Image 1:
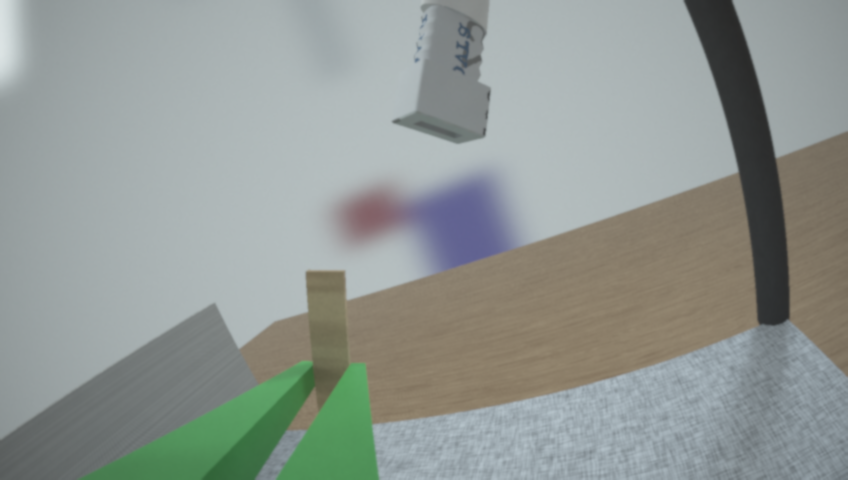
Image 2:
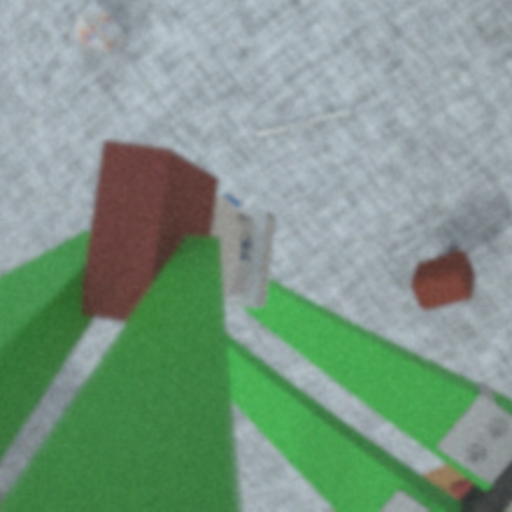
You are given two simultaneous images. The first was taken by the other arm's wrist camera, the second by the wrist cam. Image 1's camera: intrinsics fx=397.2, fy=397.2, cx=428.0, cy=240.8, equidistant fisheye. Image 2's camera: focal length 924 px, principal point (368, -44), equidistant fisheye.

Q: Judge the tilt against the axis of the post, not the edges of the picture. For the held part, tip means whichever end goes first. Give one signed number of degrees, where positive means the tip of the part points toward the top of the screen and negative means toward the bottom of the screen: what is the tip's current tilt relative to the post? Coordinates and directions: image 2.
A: -12
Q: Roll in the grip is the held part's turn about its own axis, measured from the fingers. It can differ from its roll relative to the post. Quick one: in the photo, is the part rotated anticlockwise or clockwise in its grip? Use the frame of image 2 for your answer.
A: It's rotated clockwise in its grip.
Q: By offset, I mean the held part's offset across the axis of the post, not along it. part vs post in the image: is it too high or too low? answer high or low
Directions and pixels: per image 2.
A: high
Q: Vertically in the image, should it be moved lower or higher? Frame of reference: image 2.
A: Lower
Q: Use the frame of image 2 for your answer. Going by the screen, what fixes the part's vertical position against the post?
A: Bring it lower
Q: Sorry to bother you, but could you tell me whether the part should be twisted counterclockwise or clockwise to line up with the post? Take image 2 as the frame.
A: Clockwise
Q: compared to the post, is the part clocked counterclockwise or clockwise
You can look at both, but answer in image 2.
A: counterclockwise
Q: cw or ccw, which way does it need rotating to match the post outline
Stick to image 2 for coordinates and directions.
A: cw
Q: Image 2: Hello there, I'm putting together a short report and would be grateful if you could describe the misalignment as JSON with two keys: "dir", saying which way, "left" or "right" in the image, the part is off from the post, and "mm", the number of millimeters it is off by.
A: {"dir": "right", "mm": 31}
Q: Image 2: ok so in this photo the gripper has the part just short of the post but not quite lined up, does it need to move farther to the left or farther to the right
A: farther to the left
